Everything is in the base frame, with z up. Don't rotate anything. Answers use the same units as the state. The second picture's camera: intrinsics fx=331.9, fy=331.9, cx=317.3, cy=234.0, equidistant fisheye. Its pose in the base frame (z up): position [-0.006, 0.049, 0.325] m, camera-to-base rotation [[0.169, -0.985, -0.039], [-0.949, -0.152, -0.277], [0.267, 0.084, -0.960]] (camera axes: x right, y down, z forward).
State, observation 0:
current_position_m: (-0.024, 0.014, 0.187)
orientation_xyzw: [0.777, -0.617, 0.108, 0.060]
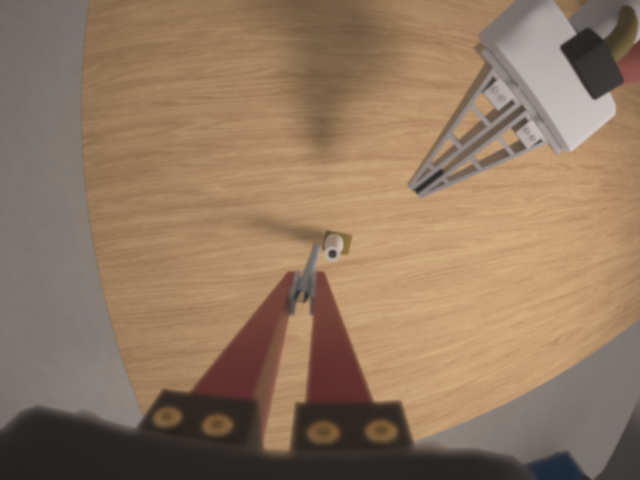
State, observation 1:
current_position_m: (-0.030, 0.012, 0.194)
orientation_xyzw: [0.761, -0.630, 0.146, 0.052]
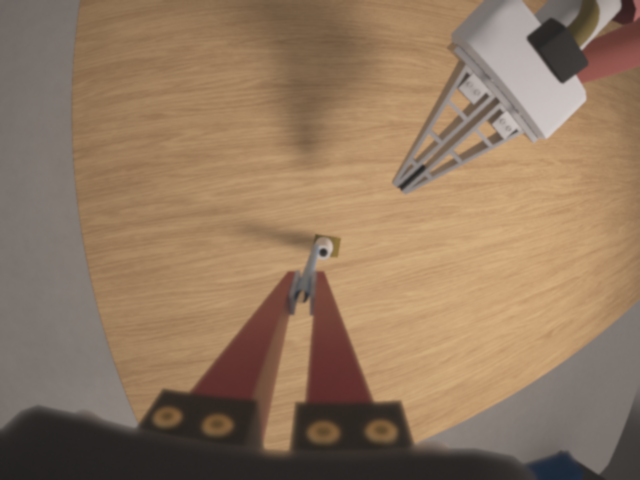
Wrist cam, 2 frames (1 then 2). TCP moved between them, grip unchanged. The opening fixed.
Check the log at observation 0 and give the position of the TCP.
(-0.024, 0.014, 0.187)

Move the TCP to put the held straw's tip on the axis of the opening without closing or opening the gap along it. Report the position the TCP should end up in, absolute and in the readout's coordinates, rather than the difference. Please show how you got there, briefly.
Now at (-0.030, 0.012, 0.194)
Move by (-0.004, -0.006, 0.002)
x: -0.030 - 0.004 = -0.034
y: 0.012 - 0.006 = 0.006
z: 0.194 + 0.002 = 0.196
Answer: (-0.034, 0.006, 0.196)
